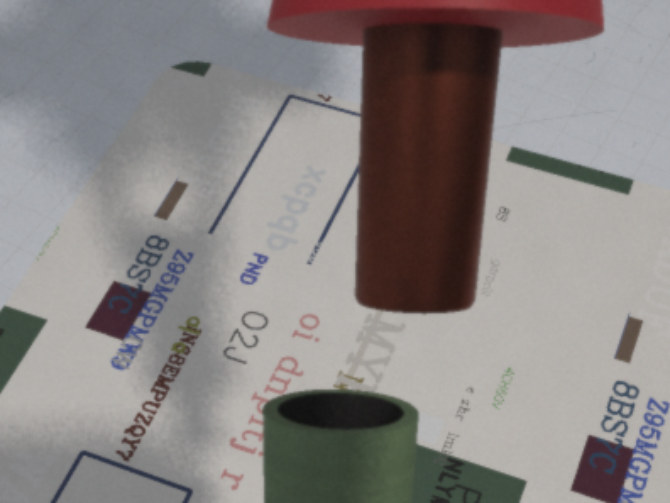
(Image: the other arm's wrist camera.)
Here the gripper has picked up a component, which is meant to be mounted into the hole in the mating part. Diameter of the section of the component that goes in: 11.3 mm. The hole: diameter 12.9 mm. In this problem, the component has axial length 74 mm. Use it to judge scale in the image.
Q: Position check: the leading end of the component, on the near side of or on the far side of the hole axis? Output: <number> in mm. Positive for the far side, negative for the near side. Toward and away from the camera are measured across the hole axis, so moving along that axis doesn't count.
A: -0.6
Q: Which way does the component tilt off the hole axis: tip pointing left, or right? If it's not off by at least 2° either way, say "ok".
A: ok
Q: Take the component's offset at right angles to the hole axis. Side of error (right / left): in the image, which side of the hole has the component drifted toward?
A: Right
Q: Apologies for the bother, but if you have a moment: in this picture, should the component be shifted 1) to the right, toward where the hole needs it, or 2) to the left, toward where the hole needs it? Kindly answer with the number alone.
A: 2
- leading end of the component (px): (414, 303)
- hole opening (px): (340, 410)
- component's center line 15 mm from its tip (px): (426, 118)
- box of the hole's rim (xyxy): [277, 392, 403, 429]
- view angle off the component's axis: 81°
